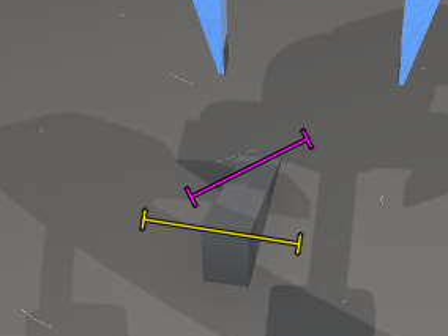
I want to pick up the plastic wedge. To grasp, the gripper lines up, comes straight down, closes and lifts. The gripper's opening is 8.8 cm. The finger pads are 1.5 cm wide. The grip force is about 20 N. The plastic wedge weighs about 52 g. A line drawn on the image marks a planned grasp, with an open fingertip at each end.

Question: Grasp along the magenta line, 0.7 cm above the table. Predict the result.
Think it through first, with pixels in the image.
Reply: Open fingertips: (191, 197) and (307, 139)
Way in: clear.
The fingers overlap it by 0.8 cm from their tips.
They meet a corner or a slope.
That's too steep for friction to hold.
Answer: It slips out of the fingers as they lift.
